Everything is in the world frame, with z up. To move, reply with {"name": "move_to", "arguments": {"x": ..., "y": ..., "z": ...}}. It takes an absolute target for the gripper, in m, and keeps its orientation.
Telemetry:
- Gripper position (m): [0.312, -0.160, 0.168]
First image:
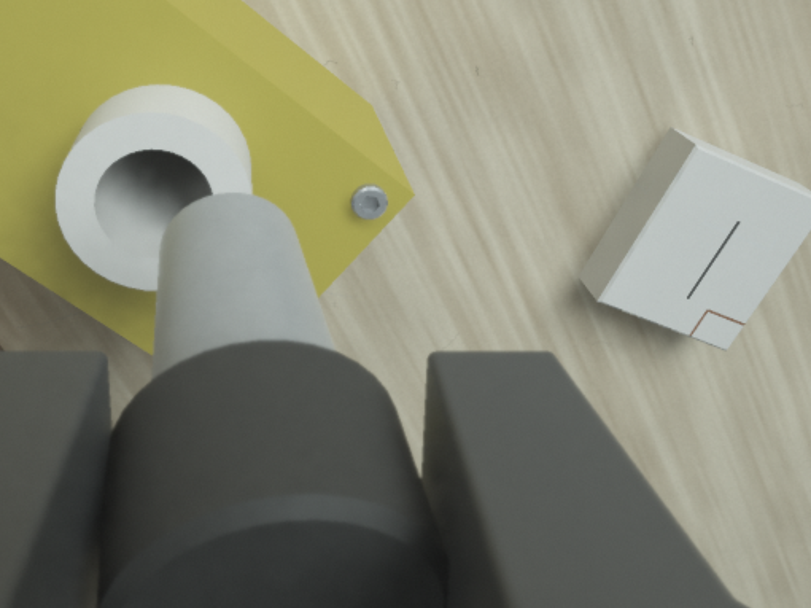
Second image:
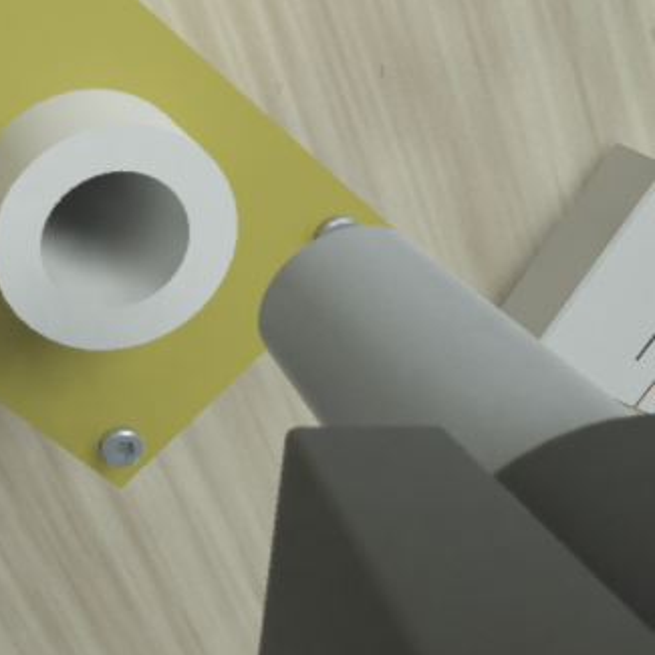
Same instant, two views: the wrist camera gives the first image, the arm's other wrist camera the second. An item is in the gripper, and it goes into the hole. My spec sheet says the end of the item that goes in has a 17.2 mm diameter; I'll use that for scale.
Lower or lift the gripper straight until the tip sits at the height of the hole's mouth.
{"name": "move_to", "arguments": {"x": 0.312, "y": -0.160, "z": 0.139}}
